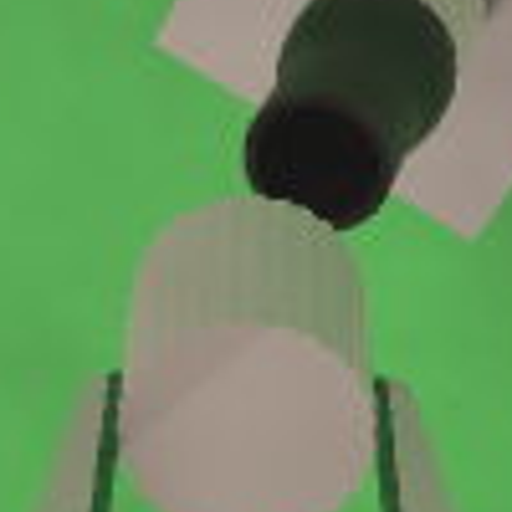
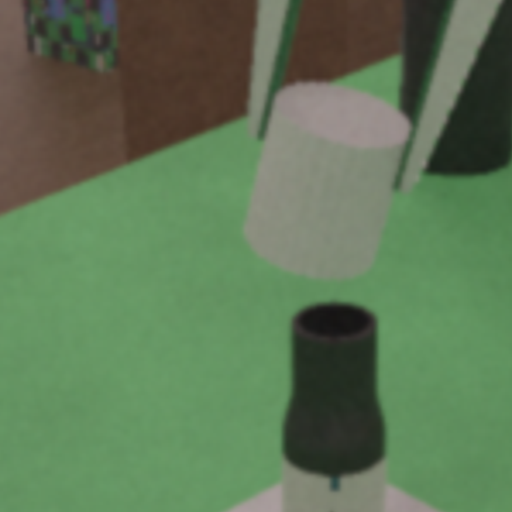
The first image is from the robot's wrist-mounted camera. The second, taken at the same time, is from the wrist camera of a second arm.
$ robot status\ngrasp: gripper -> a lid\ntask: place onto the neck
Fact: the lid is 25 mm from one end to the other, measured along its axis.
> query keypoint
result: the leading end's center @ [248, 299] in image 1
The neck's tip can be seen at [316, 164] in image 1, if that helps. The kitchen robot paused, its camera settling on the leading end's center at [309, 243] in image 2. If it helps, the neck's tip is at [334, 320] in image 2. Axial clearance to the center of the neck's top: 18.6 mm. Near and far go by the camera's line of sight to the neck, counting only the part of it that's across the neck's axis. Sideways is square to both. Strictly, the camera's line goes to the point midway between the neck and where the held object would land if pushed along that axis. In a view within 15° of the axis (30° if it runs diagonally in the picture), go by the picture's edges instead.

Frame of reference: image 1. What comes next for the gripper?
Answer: Swing the lid's rear end 13 degrees left and 6 degrees farther from the camera, pivoting on its leading end. Shift the lid 8 mm closer to the camera. Then slide it straight on.
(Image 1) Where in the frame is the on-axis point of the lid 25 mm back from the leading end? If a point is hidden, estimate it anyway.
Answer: [247, 432]
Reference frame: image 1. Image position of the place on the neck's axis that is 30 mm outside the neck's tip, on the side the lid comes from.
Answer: [245, 295]
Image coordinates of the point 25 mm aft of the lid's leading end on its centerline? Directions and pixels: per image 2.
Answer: [343, 116]
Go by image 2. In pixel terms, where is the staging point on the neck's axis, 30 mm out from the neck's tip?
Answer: [334, 171]
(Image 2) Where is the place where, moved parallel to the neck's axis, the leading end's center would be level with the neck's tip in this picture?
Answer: [309, 335]
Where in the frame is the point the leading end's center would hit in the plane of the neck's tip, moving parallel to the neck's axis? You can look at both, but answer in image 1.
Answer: [291, 220]
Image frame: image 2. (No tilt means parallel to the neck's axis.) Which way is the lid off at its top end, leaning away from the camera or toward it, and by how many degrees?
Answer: Toward the camera, 4°
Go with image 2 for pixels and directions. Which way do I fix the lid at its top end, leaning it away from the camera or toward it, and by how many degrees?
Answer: Away from the camera, 4°
